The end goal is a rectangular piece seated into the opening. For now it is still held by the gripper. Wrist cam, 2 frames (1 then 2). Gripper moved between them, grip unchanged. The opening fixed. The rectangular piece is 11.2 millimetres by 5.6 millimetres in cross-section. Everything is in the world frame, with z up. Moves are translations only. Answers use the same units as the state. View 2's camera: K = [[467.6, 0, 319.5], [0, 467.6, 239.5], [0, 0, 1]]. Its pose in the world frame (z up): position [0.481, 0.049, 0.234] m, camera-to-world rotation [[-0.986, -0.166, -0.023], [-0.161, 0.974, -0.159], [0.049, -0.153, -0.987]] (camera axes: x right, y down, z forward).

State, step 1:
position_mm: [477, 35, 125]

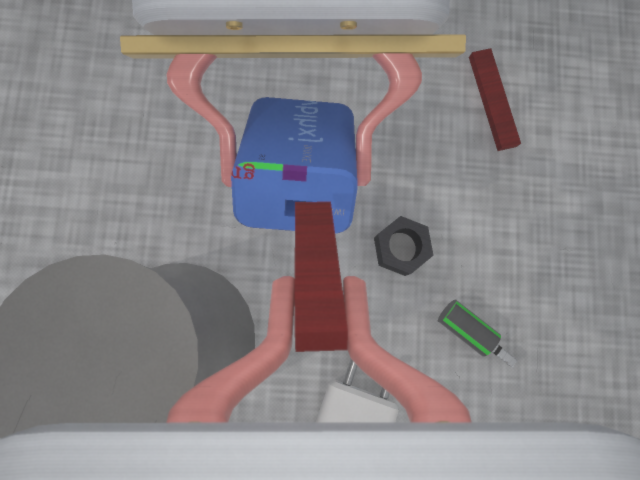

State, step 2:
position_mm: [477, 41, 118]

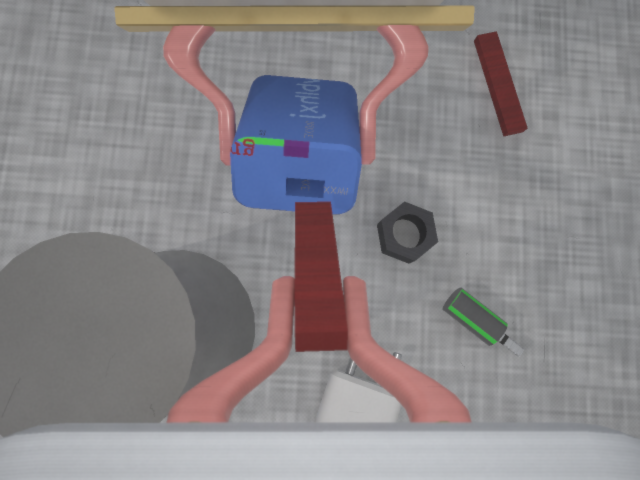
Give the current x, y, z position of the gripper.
[477, 41, 118]
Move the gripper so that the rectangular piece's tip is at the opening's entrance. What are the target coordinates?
[481, 32, 110]
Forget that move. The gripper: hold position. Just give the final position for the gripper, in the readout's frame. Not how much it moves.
[477, 41, 118]
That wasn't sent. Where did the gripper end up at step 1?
[477, 35, 125]
